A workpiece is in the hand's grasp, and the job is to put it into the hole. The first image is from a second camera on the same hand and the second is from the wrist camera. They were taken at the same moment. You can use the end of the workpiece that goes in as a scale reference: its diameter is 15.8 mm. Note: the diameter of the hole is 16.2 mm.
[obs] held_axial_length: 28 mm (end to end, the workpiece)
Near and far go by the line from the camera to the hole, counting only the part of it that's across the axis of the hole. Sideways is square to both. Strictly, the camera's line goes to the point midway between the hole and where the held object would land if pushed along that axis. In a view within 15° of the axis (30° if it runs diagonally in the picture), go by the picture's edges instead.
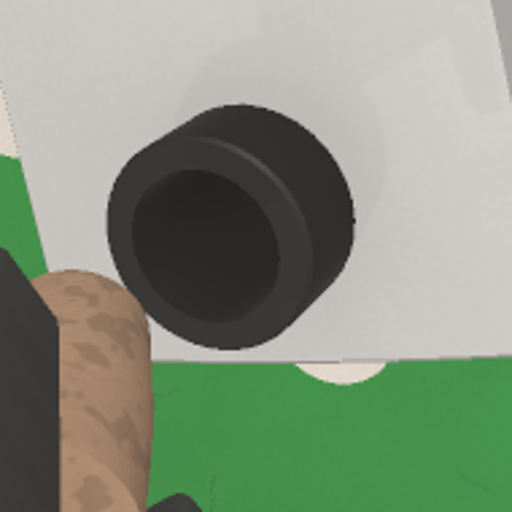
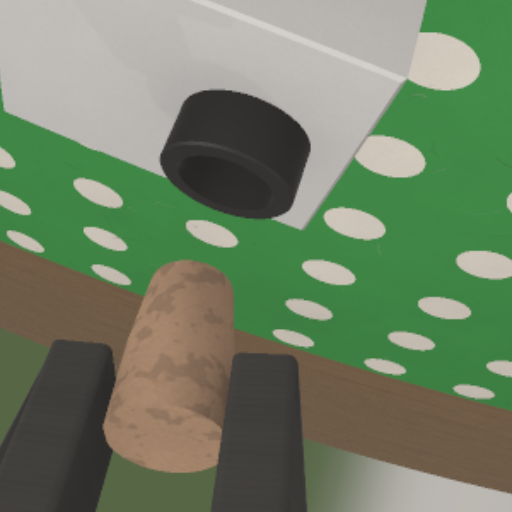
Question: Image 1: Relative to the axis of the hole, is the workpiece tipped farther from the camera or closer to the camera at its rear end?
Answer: Closer
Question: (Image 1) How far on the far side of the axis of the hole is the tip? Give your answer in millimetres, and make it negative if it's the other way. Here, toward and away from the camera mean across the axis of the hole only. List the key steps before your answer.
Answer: Image 1: tip at (76, 334), hole at (203, 247)
Image 2: tip at (191, 289), hole at (224, 184)
Let g be the gap along the axis, d the offset away from image 1's camera, and s the offset downward in image 1
s ≈ -0.6 mm
In image 1 it looks 13.4 mm out along the axis: 0.61 g + 0.8 d = 13.4
In image 2 it looks 17.3 mm out along the axis: 0.9 g + 0.38 d - 0.21 s = 17.3
Solving: g = 17.7 mm, d = 3.2 mm
=> 3.2
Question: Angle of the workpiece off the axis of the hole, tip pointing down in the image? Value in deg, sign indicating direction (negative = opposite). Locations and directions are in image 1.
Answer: -19
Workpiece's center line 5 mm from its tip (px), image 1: (68, 362)
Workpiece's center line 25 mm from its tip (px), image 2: (168, 421)
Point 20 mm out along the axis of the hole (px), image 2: (182, 294)
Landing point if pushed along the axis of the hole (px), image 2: (228, 194)
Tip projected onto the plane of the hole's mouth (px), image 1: (177, 259)
